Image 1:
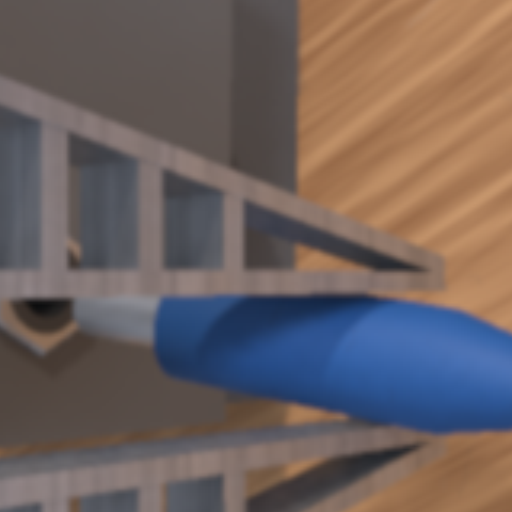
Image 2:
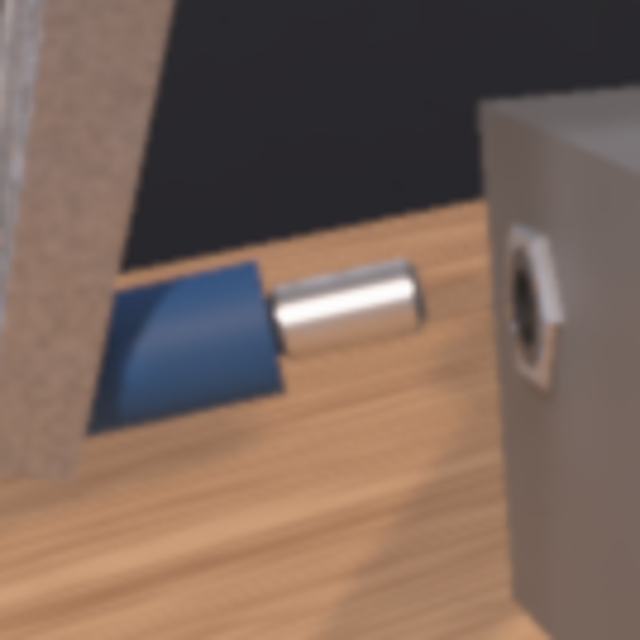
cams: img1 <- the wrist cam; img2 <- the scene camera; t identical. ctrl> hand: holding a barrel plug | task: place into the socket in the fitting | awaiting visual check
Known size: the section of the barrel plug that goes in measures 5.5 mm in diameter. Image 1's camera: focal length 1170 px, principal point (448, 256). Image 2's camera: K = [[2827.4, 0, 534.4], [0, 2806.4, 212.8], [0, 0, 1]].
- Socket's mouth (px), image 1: (47, 286)
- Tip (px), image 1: (87, 303)
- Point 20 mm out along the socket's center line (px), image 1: (208, 286)
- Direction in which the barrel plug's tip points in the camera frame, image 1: [-0.91, -0.14, 0.39]
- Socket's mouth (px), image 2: (525, 307)
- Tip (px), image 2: (422, 292)
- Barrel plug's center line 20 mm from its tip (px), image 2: (146, 353)
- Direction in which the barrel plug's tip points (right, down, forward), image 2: [0.97, -0.22, 0.08]
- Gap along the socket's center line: 7.1 mm
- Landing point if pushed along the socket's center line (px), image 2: (518, 282)
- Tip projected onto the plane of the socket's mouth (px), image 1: (33, 302)

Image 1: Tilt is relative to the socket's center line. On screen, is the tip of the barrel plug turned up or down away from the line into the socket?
up

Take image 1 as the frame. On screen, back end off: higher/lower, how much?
Lower, 8°

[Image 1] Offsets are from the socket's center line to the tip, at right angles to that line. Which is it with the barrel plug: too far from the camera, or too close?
Too close to the camera, 1.6 mm.

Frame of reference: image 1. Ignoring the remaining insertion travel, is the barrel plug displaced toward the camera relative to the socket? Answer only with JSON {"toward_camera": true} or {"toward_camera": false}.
{"toward_camera": true}

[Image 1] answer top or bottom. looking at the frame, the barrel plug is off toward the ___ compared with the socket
bottom

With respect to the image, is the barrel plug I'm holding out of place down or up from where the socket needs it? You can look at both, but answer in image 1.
down

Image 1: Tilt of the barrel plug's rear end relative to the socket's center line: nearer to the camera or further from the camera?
Further

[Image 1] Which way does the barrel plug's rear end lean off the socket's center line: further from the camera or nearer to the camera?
Further

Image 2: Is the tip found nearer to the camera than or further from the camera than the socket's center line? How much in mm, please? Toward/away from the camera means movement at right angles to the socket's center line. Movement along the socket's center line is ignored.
Further, 1.2 mm
